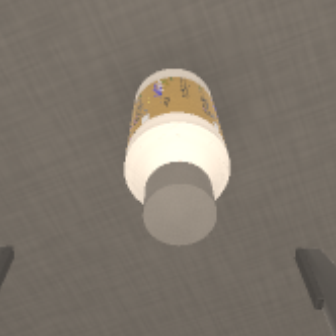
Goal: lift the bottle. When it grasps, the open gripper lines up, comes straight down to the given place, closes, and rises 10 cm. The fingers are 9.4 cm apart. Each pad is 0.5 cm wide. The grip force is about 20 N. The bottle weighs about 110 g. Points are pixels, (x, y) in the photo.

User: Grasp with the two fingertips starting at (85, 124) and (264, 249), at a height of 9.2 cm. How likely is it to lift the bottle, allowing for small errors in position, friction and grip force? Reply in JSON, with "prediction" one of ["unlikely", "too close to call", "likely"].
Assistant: {"prediction": "likely"}
